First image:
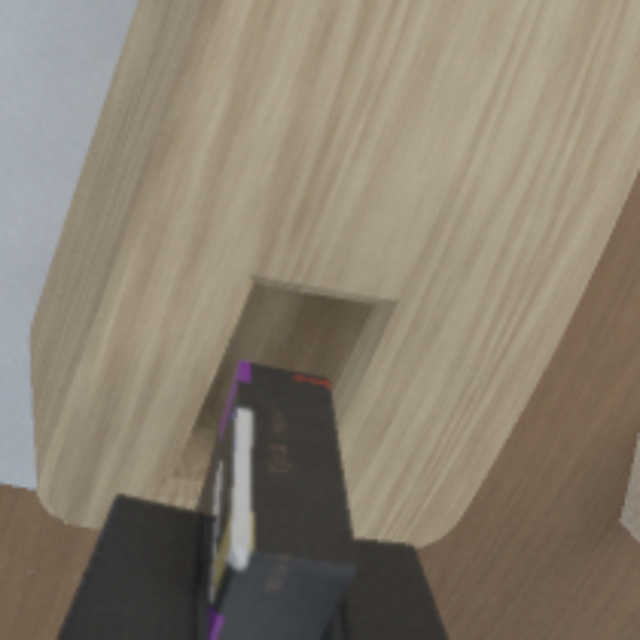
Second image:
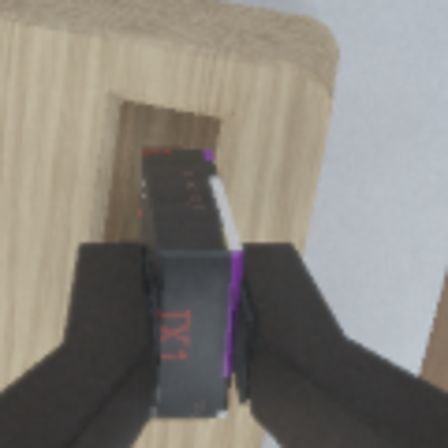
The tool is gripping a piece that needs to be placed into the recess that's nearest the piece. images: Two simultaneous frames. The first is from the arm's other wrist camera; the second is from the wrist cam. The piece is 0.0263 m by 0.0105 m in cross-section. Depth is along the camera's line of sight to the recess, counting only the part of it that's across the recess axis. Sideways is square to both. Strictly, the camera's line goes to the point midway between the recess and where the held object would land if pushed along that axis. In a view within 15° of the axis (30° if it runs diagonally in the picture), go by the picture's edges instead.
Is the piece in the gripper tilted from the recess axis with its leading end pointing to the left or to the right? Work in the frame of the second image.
left

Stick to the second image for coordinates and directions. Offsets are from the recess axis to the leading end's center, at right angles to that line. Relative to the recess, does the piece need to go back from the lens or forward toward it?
Back from the lens, 2.7 mm.

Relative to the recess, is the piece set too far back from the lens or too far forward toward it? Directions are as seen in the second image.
Too far forward toward the lens, 2.7 mm.

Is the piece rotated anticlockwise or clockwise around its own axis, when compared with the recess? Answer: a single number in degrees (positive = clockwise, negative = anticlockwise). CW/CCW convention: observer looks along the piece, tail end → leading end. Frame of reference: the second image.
-6

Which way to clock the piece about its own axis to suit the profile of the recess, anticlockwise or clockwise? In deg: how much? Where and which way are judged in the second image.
clockwise, 6°
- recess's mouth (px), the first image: [274, 405]
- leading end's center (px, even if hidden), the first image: [256, 455]
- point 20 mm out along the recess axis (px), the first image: [321, 507]
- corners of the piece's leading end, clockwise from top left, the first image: [244, 363], [320, 378], [266, 535], [196, 522]
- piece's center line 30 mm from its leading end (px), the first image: [255, 628]
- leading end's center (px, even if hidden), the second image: [172, 223]
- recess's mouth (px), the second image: [155, 204]
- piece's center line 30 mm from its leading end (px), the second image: [191, 323]
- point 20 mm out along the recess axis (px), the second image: [129, 251]
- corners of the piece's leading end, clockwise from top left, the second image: [147, 151], [205, 151], [196, 291], [141, 291]
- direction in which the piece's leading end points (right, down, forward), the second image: [-0.03, -0.26, 0.96]
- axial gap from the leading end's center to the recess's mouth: 9.4 mm
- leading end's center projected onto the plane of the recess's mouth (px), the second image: [183, 202]
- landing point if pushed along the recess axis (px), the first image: [238, 409]
